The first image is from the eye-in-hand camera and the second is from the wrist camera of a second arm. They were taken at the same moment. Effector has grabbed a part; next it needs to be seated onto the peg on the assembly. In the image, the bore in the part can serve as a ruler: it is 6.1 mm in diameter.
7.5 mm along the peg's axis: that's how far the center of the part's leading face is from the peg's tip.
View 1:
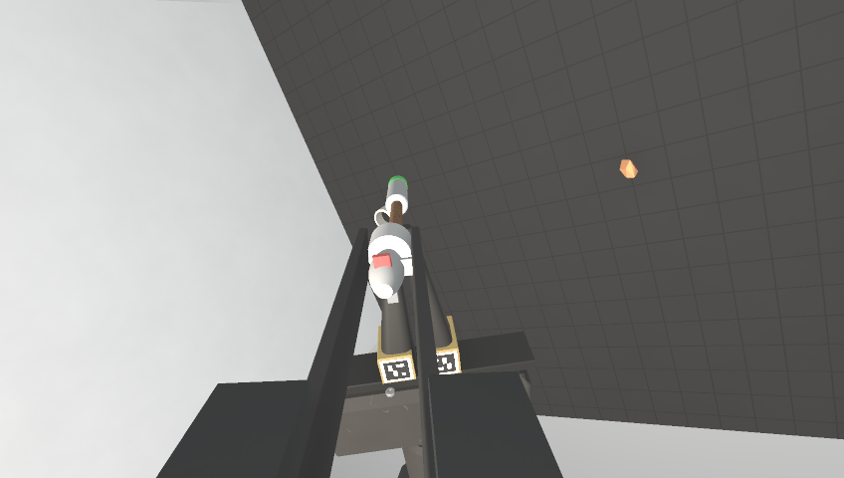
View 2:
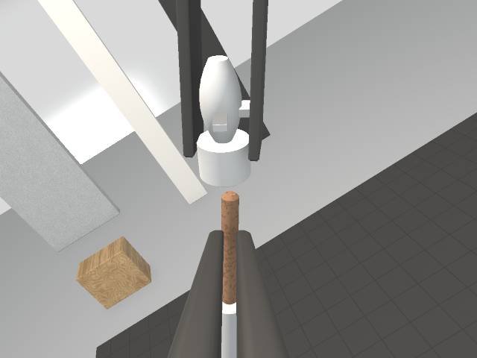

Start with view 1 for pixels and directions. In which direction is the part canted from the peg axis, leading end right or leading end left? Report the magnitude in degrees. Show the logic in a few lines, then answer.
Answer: Leading end at [391, 241]
30 mm back along its center line: [385, 282]
If it were straight, that would be at [388, 272]
The difference has a component of 2.8 px left
At about 3.21 px/mm, that's 2.8 / 3.21 = 0.9 mm
Its back end leans asin(0.9 / 30) = 2° that way, so its leading end points right
Answer: Right, 2 degrees
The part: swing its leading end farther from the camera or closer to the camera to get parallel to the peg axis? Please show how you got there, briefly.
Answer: Leading end at [391, 241]
30 mm back along its center line: [385, 282]
If it were straight, that would be at [388, 272]
The difference has a component of 10.5 px farther from the camera
At about 2.95 px/mm, that's 10.5 / 2.95 = 3.6 mm
Its back end leans asin(3.6 / 30) = 7° that way, so its leading end points closer to the camera
Answer: Farther
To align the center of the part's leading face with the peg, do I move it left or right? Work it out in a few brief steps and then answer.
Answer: Leading end at [391, 241], peg at [395, 232]
Gap along the axis ≈ 7.5 mm
Pushed straight on, it lands at [391, 235]
Its miss has a component of 3.4 px left
Scale that way ≈ 2.52 px/mm
Offset = 3.4 / 2.52 = 1.3 mm
Answer: Right
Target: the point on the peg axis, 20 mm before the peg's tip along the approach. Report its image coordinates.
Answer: [394, 249]
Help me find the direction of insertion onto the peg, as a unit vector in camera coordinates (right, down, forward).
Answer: [-0.03, -0.31, 0.95]
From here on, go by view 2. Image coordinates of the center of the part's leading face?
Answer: [225, 173]
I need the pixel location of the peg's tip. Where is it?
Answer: [230, 193]
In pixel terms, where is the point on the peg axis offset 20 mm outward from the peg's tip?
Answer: [230, 133]
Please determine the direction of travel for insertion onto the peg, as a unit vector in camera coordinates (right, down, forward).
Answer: [-0.02, 0.89, 0.45]
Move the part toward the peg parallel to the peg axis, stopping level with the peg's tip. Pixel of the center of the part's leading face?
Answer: [225, 194]
